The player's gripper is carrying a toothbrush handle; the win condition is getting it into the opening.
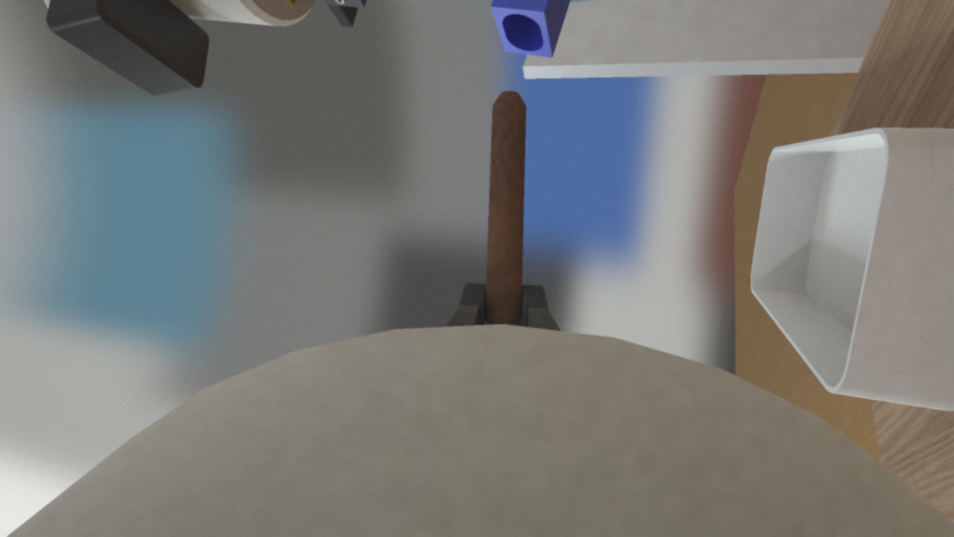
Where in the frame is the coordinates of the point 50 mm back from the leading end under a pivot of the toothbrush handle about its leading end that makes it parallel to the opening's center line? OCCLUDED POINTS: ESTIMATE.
[455, 263]

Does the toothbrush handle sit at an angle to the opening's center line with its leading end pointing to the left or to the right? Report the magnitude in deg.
left, 15°

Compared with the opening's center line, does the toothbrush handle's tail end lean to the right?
yes

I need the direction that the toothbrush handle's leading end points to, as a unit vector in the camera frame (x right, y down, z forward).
[0.04, -0.99, 0.16]

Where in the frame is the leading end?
[509, 98]

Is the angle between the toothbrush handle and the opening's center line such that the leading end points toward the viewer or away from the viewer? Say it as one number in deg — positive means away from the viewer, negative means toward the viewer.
+3

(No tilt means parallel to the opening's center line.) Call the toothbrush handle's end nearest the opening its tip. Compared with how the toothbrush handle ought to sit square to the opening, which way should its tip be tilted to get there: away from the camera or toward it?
Toward it

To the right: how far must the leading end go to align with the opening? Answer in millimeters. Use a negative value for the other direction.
-2.1

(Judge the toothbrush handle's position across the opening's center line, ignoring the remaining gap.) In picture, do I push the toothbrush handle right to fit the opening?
No

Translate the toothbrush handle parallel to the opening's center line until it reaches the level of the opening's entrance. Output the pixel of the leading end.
[529, 38]

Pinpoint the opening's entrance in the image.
[523, 33]

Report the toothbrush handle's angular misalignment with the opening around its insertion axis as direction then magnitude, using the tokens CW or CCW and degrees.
CW 12

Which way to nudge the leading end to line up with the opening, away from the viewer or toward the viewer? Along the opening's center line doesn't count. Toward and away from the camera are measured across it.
toward

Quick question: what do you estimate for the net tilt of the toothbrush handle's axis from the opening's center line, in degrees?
15°
